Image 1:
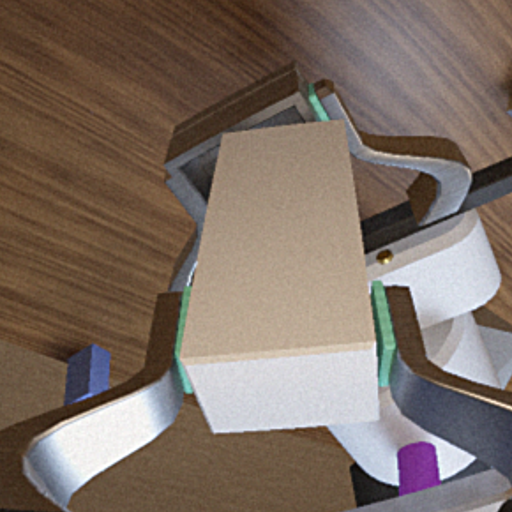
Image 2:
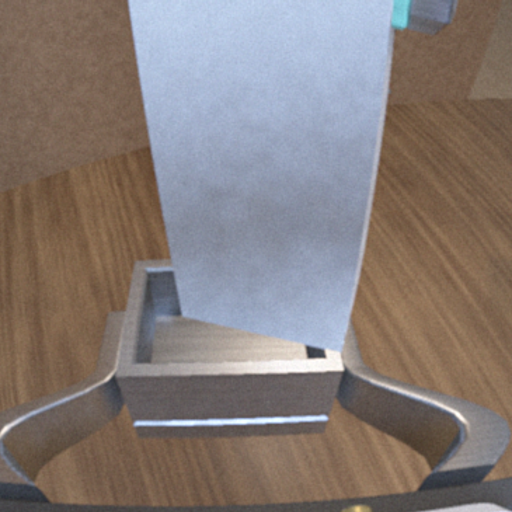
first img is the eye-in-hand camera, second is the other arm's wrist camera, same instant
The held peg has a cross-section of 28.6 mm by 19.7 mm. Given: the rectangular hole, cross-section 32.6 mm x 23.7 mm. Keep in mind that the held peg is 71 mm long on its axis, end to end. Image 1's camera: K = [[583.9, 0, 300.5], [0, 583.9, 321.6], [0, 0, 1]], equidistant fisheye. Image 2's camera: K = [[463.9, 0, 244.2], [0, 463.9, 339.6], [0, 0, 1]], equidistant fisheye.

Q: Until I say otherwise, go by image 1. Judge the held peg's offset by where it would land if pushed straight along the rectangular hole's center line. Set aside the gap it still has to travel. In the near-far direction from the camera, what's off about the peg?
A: It's too near the camera.

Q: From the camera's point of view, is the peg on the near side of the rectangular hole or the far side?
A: The near side.

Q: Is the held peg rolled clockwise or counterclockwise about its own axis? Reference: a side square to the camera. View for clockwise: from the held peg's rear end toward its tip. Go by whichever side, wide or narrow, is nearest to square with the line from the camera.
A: Counterclockwise

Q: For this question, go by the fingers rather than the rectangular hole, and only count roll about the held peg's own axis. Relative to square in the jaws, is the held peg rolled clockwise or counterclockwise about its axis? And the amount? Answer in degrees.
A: Counterclockwise, 7 degrees

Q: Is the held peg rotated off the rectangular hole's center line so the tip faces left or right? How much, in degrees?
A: Right, 2 degrees

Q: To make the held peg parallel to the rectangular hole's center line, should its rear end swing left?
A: No

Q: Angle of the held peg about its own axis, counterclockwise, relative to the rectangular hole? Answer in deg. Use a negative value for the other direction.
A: -21

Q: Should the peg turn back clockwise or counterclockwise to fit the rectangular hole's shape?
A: counterclockwise

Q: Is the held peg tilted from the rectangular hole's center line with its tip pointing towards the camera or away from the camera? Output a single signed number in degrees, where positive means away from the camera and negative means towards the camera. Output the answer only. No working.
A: -1

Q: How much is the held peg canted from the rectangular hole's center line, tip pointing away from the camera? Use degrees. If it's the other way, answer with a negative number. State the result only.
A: -1

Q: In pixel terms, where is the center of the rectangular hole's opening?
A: (259, 174)

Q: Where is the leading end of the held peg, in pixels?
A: (288, 159)

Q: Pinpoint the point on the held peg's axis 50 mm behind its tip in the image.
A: (286, 302)

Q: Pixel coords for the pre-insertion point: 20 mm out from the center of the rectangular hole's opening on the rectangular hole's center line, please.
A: (258, 218)

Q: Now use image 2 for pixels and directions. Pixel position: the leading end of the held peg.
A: (274, 297)

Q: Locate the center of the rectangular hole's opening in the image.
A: (227, 308)

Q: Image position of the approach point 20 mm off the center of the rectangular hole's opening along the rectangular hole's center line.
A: (225, 221)

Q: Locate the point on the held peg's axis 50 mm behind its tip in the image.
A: (275, 16)

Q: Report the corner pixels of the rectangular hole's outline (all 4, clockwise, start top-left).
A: (147, 269), (305, 265), (323, 356), (134, 361)

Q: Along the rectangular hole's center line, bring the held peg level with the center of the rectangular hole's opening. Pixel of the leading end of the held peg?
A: (274, 304)

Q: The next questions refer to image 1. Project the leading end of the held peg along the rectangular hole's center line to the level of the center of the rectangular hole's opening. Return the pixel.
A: (288, 156)
